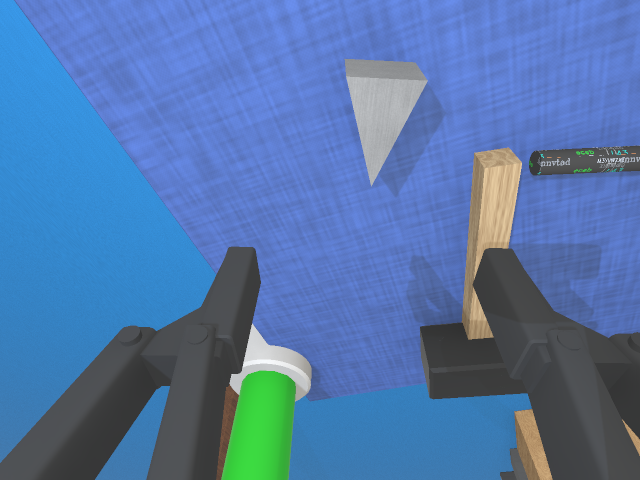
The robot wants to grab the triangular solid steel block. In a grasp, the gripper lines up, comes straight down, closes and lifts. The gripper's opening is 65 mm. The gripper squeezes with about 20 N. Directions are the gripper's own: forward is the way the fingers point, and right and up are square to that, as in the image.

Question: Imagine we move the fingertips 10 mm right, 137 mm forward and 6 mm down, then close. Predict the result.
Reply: It's held firmly, and lifts cleanly.

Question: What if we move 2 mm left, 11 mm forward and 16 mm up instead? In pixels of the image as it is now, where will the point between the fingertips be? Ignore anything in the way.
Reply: (359, 200)

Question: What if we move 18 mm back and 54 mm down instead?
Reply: (361, 412)

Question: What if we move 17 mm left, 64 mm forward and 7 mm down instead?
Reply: (319, 180)

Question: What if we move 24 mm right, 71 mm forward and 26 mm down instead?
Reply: (404, 207)

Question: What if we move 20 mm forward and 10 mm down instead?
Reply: (361, 247)

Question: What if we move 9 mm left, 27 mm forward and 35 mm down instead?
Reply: (336, 285)

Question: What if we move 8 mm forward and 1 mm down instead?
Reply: (365, 251)

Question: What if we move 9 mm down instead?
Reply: (363, 286)
